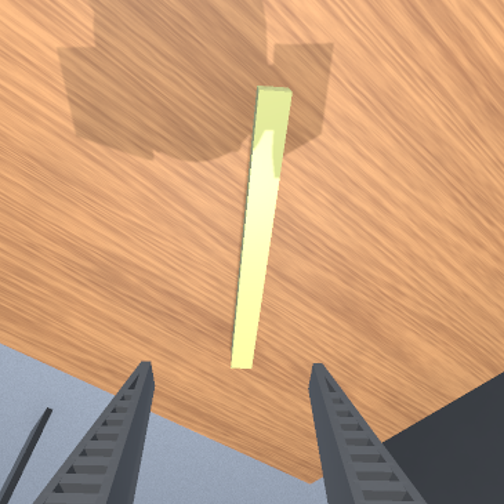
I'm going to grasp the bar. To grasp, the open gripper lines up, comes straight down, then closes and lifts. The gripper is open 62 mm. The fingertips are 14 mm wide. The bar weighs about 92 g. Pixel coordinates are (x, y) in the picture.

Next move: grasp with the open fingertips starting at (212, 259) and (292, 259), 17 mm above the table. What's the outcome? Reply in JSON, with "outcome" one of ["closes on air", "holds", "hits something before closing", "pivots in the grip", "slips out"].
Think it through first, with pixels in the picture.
Way in: clear.
The fingers overlap it by 6 mm from their tips.
Width at the pads: 20 mm
Once gripped, the pads press on it head-on.
Weight: about 92 g
Center of mass: (253, 255), 0 mm horizontally from the middle of where it's gripped
The pads can hold that.
Answer: {"outcome": "holds"}
